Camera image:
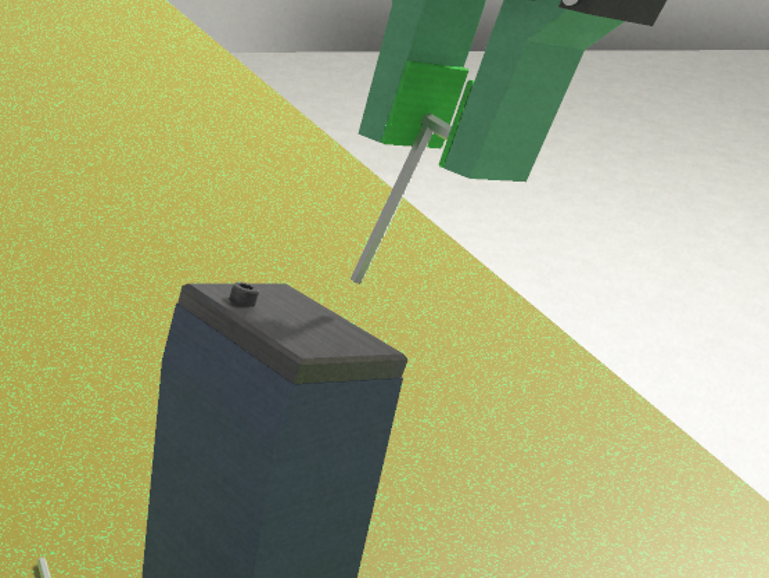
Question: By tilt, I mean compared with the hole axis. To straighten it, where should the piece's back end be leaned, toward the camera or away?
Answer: It should be leaned away from the camera.
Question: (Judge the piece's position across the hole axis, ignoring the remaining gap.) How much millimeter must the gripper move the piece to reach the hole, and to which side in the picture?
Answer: 28 mm to the left
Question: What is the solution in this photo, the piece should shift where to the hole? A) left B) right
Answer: A
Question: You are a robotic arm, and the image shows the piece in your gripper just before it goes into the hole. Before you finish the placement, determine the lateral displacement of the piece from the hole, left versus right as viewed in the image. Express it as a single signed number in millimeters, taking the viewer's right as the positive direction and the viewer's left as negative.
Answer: +28 mm
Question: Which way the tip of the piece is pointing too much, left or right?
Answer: It points too much to the left.
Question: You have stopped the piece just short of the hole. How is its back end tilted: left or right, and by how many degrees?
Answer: Right, 7°
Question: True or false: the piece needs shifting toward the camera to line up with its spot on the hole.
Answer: True
